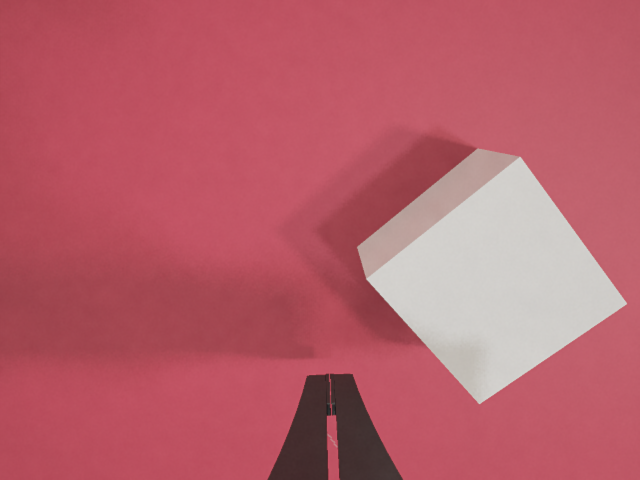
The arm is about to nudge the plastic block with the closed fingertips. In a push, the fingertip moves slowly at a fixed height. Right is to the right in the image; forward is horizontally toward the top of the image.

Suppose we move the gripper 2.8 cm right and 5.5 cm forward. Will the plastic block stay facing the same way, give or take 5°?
No.

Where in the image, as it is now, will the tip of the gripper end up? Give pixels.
(429, 214)

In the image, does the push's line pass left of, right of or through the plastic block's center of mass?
Left of it
